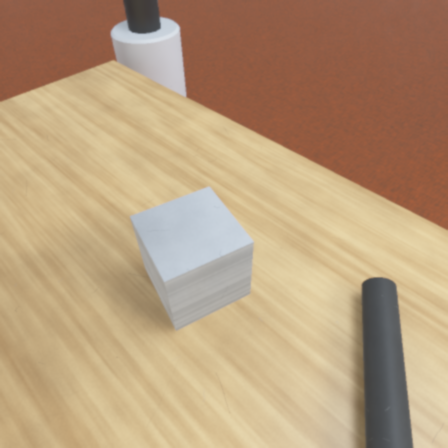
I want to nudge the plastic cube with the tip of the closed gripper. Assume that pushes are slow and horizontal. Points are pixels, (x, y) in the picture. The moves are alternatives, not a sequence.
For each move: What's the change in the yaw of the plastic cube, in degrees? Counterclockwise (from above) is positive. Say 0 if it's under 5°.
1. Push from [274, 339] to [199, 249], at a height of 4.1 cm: 0
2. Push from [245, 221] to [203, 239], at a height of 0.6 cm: 28
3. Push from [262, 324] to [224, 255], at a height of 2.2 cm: 16
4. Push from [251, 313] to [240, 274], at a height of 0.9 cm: 22
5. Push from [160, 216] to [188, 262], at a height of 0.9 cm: 0
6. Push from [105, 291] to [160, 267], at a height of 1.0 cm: -18
